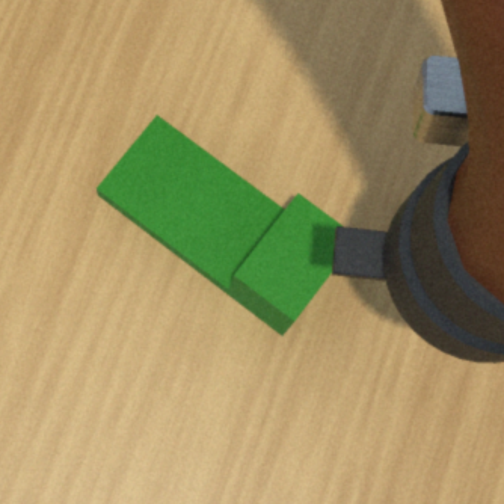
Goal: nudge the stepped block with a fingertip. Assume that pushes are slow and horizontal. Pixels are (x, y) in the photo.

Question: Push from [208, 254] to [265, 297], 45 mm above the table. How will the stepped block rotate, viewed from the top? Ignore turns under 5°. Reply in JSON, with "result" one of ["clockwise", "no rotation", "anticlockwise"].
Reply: {"result": "anticlockwise"}
